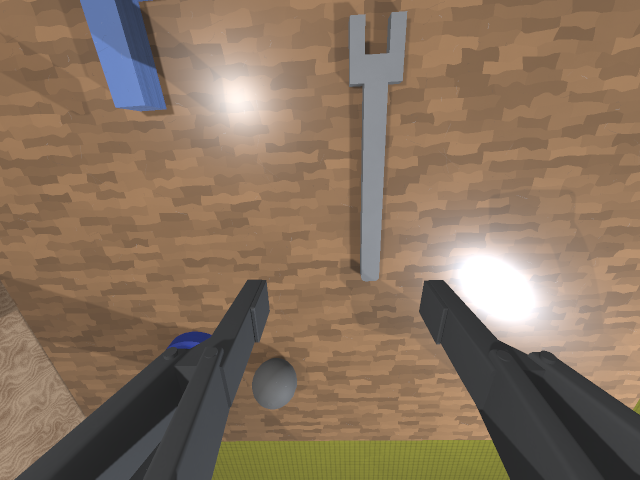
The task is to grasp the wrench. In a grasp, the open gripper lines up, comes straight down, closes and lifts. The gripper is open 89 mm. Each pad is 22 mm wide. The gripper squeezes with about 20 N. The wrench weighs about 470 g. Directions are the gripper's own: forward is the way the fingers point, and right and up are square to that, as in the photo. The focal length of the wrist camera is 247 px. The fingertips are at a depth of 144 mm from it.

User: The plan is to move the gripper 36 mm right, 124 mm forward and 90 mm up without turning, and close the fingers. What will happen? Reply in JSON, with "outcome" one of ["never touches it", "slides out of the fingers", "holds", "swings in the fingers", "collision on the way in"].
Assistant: {"outcome": "holds"}

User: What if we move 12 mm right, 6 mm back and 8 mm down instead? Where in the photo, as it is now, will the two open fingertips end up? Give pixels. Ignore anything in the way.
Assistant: [287, 314] and [443, 315]

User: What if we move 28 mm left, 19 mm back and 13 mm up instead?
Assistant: [202, 296] and [381, 296]

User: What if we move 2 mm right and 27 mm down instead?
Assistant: [275, 332] and [418, 333]

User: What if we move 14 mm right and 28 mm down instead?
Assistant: [294, 332] and [437, 333]
